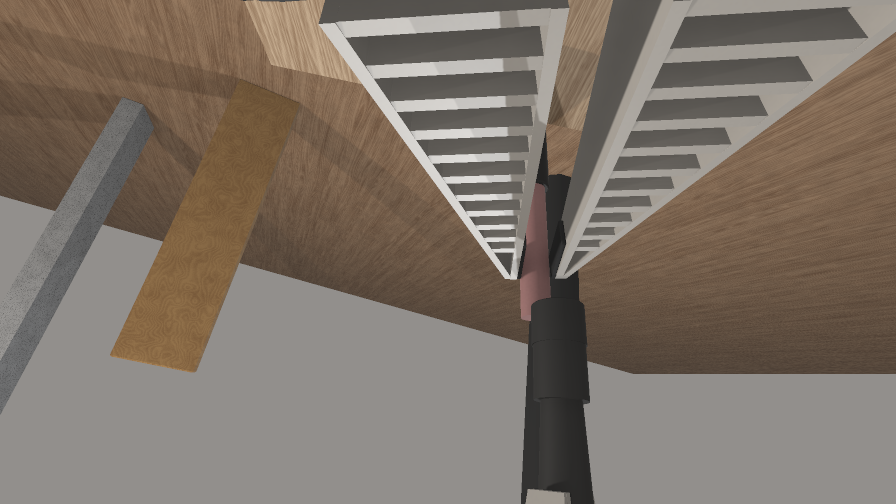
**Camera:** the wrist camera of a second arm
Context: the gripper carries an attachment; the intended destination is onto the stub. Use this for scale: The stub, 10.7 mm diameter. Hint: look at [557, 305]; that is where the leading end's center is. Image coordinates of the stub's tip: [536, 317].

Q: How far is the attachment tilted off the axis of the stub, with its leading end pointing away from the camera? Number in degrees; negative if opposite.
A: 5

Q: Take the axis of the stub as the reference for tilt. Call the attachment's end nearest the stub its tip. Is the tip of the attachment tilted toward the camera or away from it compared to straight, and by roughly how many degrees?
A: Away from the camera, 5°

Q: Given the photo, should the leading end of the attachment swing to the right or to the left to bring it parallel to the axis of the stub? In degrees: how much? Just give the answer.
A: Left, 1°

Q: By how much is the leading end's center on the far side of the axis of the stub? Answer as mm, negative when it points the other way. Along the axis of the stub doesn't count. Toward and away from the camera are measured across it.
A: -20.2

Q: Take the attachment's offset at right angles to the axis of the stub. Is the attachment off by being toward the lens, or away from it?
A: Toward the lens, 20.2 mm.

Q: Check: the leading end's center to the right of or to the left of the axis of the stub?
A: Right
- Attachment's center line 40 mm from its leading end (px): [563, 450]
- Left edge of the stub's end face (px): [521, 318]
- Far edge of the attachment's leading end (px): [557, 314]
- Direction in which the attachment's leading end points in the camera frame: [0.07, -0.90, 0.44]
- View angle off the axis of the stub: 78°
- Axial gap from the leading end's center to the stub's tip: 0.8 mm
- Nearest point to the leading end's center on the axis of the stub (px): [536, 320]
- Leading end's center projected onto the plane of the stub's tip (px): [557, 303]
